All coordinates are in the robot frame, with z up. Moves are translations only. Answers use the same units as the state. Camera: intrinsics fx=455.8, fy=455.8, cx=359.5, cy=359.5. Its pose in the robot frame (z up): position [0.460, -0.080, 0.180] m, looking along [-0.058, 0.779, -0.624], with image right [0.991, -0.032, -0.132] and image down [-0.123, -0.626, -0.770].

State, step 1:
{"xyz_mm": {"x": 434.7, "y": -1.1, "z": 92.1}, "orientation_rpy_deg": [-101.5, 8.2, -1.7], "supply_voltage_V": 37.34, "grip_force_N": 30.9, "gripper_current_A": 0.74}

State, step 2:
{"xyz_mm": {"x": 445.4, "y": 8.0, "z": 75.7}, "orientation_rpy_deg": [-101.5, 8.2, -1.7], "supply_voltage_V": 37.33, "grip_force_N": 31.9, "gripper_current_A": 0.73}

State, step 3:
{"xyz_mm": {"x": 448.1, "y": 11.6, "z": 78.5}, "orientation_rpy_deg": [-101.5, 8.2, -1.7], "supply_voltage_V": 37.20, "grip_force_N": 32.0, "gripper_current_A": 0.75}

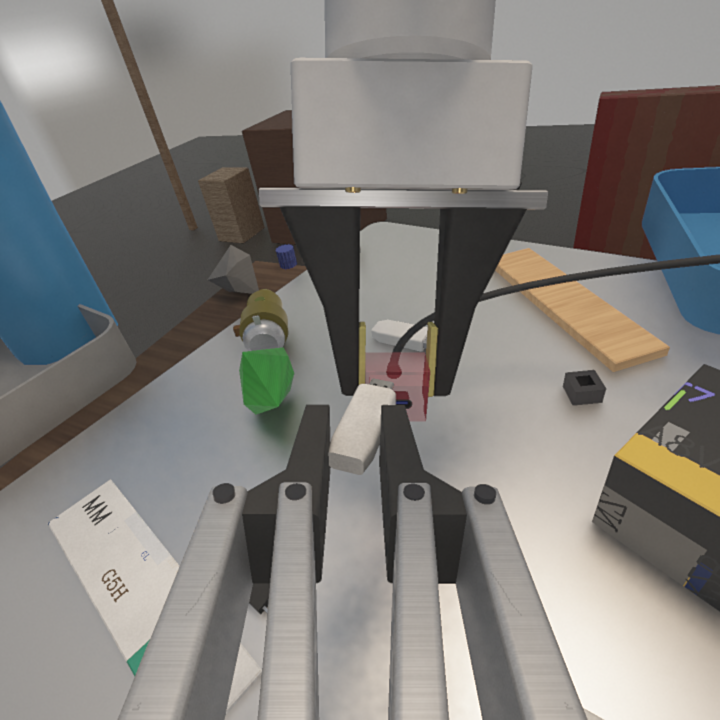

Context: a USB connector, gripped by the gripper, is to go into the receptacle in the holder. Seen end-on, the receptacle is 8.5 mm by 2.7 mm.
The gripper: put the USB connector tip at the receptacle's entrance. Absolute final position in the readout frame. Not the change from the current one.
{"x": 452.7, "y": 13.9, "z": 65.0}
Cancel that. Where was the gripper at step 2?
{"x": 445.4, "y": 8.0, "z": 75.7}
